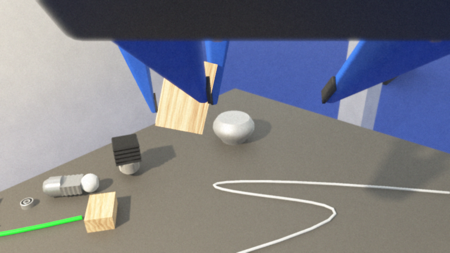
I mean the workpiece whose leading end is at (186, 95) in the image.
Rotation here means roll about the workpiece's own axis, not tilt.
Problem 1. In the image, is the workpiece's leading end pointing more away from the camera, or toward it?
Toward

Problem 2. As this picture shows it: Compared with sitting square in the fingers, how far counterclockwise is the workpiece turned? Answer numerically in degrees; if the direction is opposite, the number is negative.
-19.4
